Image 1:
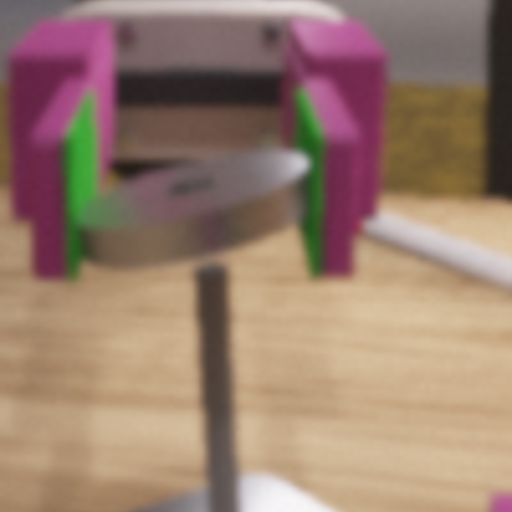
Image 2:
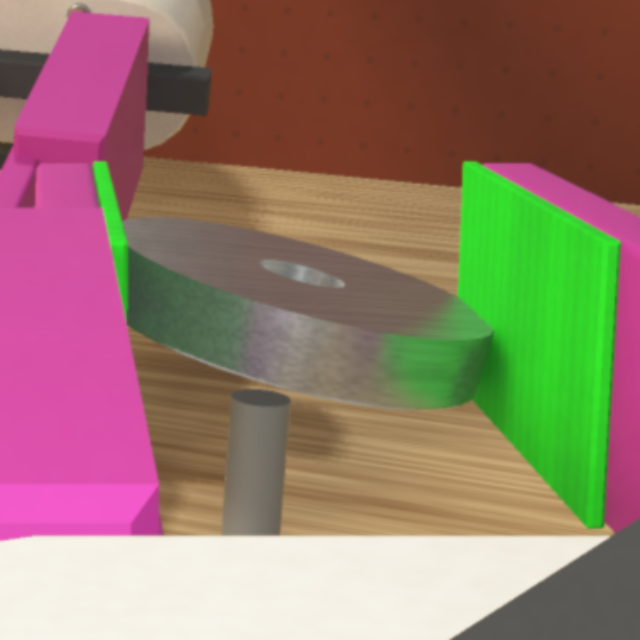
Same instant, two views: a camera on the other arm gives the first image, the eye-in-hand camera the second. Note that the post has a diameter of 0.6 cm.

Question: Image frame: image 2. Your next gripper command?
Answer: Tilt the held part's top 10° to the left, pivoting on its lower end. Shift the held part 2 mm to the left. Then push it straight on.
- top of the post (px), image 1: (211, 267)
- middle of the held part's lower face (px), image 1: (198, 228)
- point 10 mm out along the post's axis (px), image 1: (208, 208)
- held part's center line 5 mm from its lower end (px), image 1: (191, 198)
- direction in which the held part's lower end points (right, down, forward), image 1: [0.15, 0.86, 0.49]
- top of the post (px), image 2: (260, 397)
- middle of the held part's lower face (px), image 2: (284, 339)
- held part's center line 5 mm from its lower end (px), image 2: (297, 292)
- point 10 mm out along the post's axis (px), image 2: (268, 301)
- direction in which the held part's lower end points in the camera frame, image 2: [-0.23, 0.96, 0.17]
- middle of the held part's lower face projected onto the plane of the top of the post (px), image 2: (279, 401)
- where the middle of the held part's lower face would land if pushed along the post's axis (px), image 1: (200, 266)
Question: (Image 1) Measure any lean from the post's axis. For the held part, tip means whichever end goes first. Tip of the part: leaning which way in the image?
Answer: Right
